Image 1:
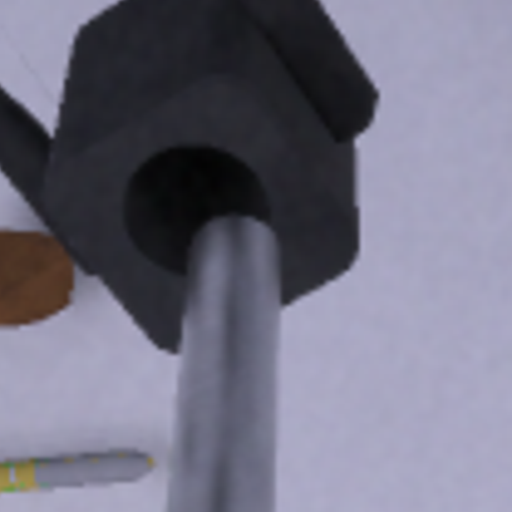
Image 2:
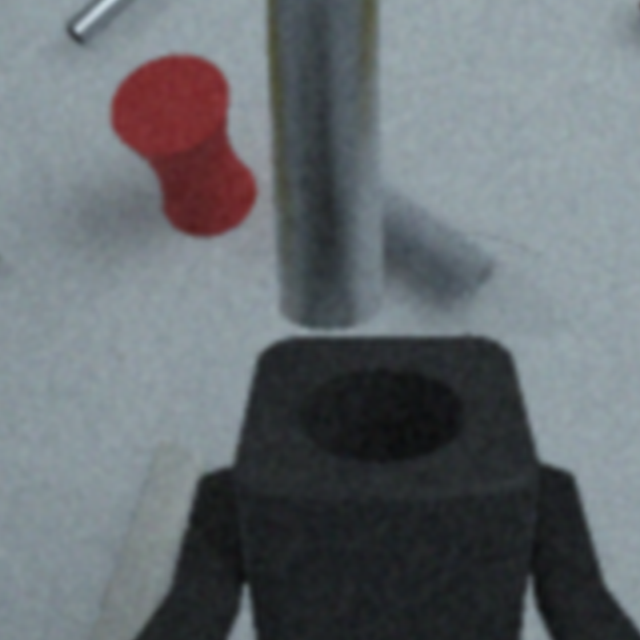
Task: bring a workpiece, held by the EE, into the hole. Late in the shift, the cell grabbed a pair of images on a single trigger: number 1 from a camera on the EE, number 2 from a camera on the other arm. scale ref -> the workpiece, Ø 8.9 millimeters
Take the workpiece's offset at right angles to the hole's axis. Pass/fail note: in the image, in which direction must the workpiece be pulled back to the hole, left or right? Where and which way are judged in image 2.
Right
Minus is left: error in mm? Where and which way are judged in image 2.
-4.2 mm
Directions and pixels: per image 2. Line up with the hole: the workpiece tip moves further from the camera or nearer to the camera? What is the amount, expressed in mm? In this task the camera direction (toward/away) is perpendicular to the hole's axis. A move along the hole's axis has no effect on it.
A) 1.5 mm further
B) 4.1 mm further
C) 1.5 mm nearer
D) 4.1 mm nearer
C
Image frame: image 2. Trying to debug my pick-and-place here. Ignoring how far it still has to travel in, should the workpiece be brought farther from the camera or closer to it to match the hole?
Closer
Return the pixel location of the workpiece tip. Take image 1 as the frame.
(235, 256)
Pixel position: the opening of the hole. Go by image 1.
(195, 212)
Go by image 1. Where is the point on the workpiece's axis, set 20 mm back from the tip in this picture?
(228, 373)
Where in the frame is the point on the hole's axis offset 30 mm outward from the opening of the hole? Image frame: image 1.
(181, 382)
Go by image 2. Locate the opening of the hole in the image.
(381, 412)
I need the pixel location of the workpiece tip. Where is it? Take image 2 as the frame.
(330, 305)
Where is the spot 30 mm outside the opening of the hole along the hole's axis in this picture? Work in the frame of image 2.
(378, 90)
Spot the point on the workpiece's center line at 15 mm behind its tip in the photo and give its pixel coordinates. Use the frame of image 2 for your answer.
(325, 141)
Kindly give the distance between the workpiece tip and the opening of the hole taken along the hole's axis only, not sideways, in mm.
10.5
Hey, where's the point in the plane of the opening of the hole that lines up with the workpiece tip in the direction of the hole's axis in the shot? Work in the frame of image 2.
(334, 404)
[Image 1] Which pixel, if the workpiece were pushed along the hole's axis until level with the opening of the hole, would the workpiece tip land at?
(238, 201)
